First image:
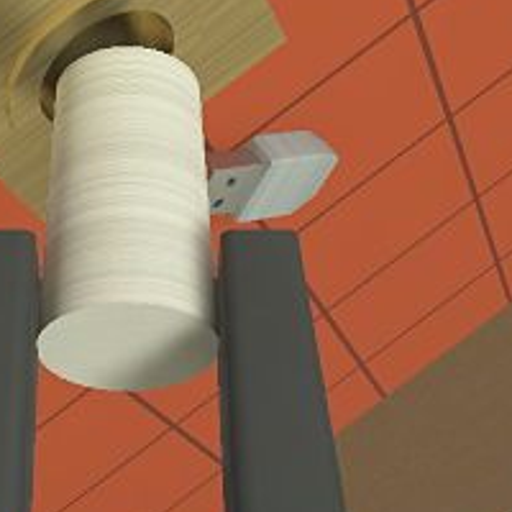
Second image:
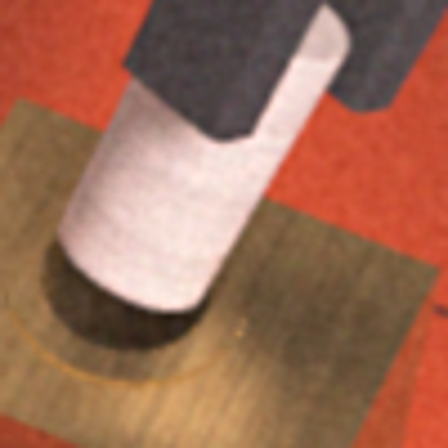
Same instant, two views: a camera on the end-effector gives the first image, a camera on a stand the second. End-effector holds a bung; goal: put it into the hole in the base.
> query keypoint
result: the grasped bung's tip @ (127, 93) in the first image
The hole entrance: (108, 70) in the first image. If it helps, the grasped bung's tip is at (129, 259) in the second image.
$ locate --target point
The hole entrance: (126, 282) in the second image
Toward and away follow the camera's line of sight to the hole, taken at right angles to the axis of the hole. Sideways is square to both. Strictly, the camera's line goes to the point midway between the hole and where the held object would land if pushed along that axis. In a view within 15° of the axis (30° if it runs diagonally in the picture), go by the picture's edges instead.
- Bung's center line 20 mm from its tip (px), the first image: (127, 255)
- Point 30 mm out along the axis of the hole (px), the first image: (263, 277)
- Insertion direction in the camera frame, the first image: [-0.50, -0.68, 0.54]
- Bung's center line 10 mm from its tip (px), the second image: (174, 177)
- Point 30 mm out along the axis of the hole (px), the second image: (156, 88)
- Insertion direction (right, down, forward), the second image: [-0.01, 0.70, 0.71]
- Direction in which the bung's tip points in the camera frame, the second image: [-0.38, 0.84, 0.38]
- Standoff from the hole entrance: 4 mm
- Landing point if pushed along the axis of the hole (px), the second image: (126, 284)
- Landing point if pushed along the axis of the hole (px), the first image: (109, 69)
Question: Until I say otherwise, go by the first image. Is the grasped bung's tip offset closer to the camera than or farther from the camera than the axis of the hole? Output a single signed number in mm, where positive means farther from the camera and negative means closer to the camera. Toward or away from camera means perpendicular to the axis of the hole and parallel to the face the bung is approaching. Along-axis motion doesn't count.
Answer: 0
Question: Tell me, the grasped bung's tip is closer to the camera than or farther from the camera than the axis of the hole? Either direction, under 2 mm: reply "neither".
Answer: neither
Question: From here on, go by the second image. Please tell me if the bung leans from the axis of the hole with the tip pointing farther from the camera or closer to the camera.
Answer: Closer
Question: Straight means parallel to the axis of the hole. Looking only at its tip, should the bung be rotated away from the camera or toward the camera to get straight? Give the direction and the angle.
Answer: Away from the camera, 25°
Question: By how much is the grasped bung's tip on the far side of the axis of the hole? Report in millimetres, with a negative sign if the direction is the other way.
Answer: 0
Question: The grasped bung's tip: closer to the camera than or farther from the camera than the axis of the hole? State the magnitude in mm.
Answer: 0 mm
